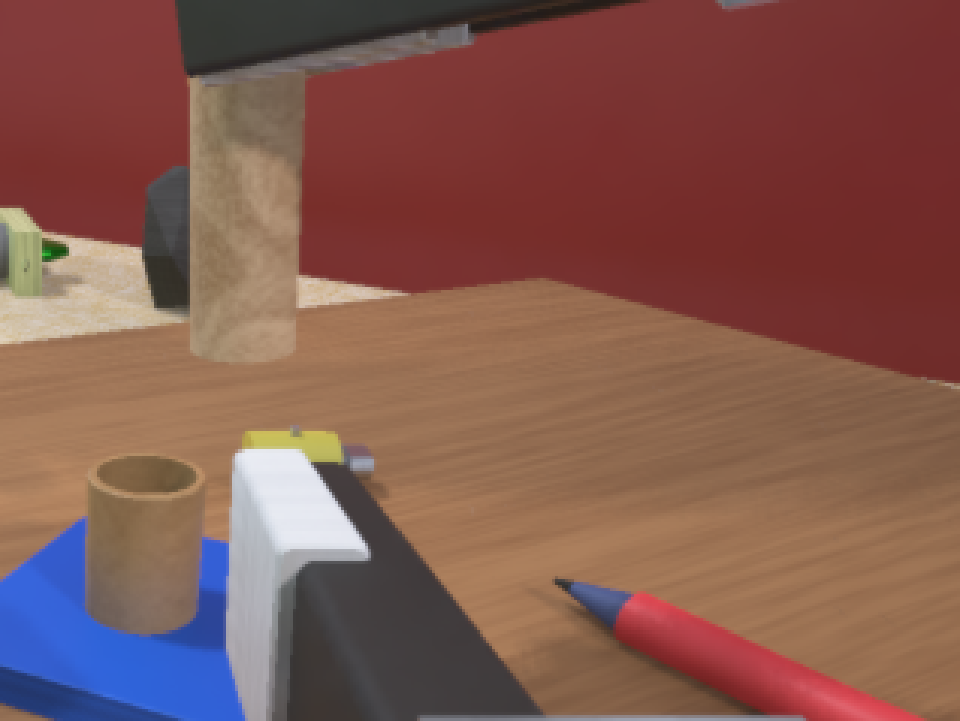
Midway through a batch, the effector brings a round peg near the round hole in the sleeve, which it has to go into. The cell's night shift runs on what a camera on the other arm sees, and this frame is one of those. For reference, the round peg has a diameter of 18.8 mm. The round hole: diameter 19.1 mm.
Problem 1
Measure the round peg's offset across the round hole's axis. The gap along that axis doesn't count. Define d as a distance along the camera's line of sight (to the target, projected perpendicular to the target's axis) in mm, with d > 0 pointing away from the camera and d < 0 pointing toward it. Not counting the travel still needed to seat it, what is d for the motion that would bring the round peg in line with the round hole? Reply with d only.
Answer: -5.0
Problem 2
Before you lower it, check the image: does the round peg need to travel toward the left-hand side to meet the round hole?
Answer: Yes
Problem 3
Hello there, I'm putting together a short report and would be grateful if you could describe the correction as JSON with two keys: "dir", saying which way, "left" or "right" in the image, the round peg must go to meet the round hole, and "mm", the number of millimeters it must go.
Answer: {"dir": "left", "mm": 16.0}
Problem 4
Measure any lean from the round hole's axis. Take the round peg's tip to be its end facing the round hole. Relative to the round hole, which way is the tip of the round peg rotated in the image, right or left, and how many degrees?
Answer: Right, 4 degrees
